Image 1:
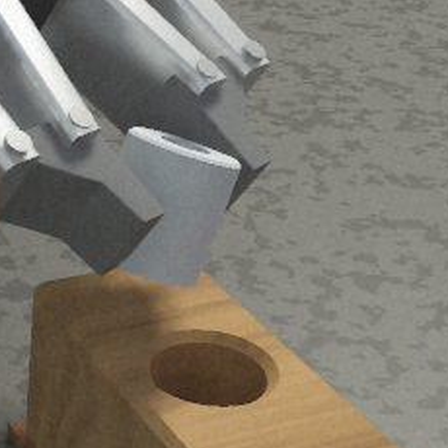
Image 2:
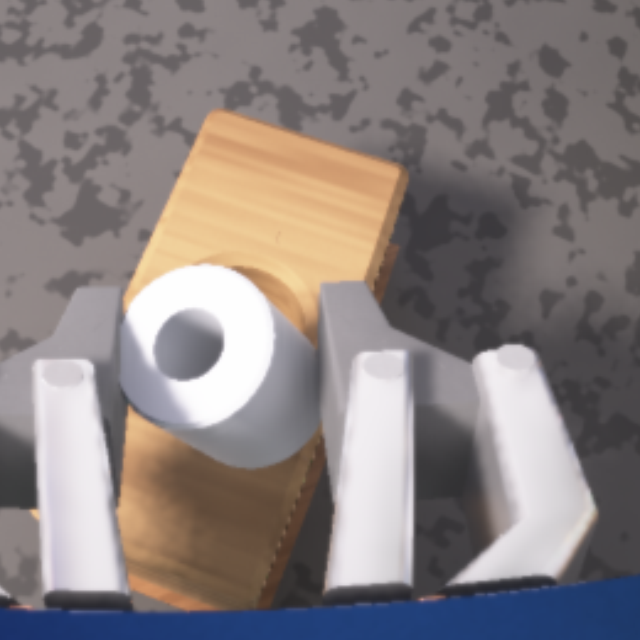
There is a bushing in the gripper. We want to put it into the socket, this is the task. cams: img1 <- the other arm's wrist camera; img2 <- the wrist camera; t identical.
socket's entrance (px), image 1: [209, 366]
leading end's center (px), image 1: [142, 265]
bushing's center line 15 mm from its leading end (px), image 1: [170, 188]
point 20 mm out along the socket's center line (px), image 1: [223, 271]
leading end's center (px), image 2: [255, 394]
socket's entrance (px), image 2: [238, 324]
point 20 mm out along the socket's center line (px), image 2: [238, 275]
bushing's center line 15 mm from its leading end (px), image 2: [214, 363]
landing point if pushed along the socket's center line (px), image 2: [253, 422]
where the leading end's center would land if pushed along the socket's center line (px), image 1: [134, 334]
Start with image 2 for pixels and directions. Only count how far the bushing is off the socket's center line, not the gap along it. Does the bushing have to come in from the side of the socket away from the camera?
No
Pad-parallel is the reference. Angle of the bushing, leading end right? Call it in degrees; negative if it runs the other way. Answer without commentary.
+21
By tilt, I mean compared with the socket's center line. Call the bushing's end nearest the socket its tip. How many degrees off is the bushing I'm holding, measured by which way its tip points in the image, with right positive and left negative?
21°
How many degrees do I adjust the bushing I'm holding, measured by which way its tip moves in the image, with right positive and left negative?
-21°
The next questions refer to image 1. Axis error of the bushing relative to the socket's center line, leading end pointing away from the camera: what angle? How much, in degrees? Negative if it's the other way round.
-17
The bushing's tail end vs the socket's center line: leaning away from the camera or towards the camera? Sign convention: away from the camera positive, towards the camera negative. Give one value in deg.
+17
